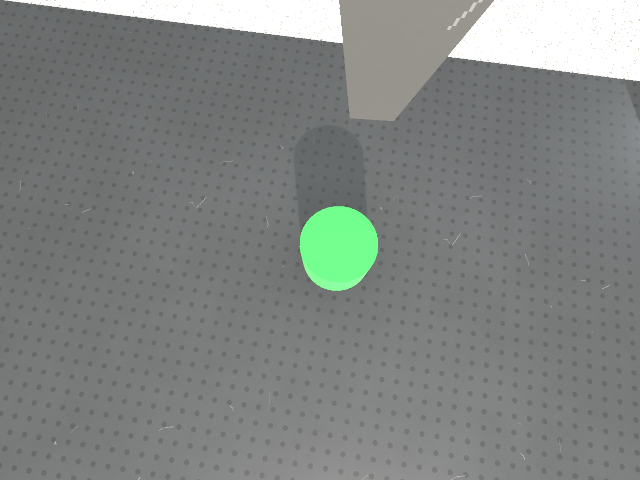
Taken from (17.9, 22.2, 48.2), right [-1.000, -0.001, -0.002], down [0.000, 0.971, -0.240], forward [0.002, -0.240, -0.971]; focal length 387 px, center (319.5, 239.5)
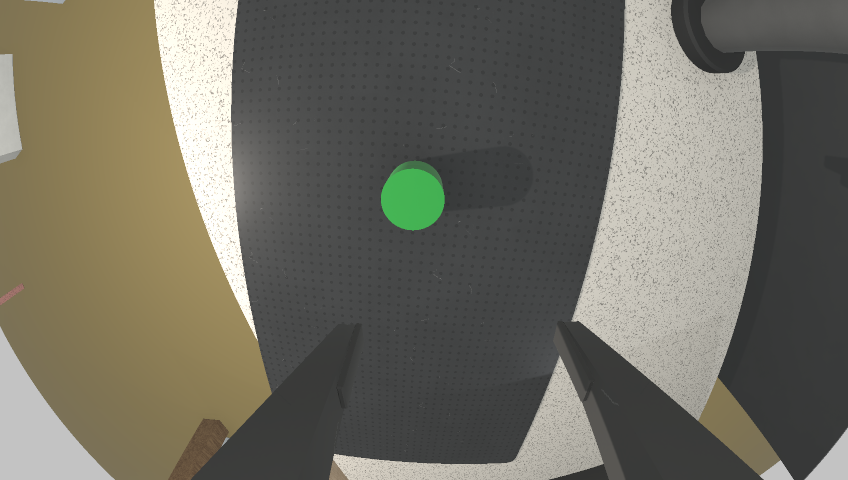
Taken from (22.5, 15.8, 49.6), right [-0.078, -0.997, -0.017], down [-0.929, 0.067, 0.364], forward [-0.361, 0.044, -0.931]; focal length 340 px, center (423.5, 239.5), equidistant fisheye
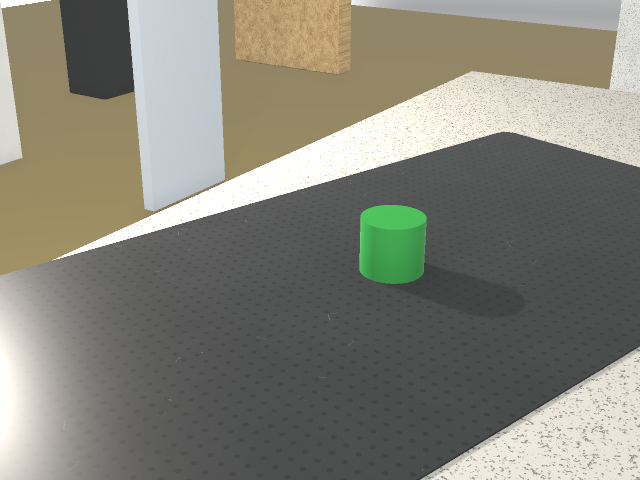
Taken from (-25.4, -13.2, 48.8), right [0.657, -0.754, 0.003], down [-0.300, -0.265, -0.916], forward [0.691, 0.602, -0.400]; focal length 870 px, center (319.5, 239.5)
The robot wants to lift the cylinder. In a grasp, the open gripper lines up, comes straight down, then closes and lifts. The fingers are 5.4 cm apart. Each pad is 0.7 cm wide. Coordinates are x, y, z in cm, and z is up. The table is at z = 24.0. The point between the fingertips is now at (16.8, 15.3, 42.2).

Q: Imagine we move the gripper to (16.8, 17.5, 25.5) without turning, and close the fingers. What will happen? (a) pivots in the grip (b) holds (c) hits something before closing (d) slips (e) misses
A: b
